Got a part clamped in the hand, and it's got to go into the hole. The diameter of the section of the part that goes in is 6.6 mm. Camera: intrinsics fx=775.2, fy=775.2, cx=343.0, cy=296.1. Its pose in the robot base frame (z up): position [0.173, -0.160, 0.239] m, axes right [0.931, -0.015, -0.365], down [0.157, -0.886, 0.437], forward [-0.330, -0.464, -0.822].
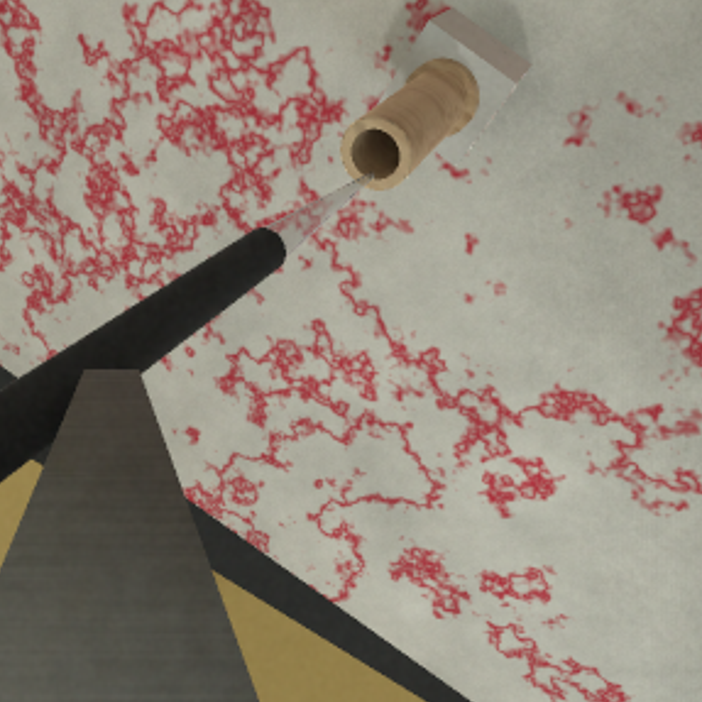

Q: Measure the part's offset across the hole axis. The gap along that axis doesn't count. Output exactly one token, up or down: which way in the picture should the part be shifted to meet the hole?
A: up

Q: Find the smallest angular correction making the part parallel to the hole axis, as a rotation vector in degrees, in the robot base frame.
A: [5, 0, 0]

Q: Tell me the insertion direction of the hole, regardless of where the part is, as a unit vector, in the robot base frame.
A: [0.00, 0.00, -1.00]

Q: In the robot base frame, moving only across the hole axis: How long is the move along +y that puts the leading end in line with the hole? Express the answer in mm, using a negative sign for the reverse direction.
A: 4.0

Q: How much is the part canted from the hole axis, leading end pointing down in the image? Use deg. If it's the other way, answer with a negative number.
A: 5

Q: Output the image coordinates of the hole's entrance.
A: [375, 154]

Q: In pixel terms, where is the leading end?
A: [371, 175]

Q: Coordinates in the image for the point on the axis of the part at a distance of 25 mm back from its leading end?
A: [328, 205]

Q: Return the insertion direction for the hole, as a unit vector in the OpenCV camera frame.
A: [0.36, -0.44, 0.82]

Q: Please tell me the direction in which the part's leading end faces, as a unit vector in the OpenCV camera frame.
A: [0.36, -0.36, 0.86]

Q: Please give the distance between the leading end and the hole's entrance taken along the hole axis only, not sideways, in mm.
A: 2.2

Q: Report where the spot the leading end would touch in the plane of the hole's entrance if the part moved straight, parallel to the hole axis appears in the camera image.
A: [375, 172]

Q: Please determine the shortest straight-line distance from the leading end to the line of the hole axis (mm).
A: 4.0
